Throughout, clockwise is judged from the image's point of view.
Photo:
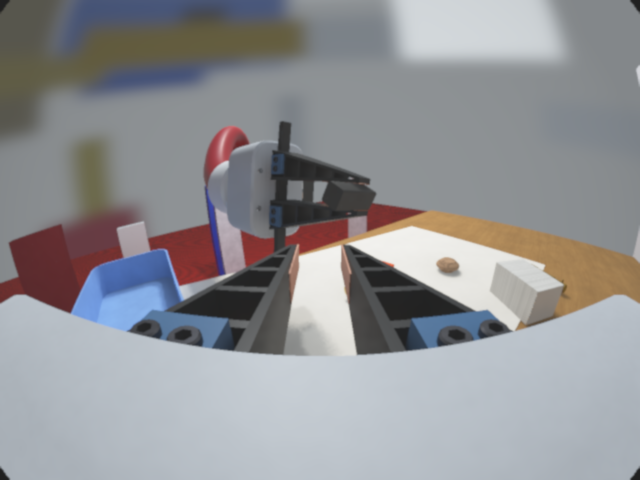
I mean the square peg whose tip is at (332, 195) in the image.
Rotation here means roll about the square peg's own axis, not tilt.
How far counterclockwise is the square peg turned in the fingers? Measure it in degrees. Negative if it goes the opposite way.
-24
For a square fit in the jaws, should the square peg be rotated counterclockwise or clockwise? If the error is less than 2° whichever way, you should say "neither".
counterclockwise
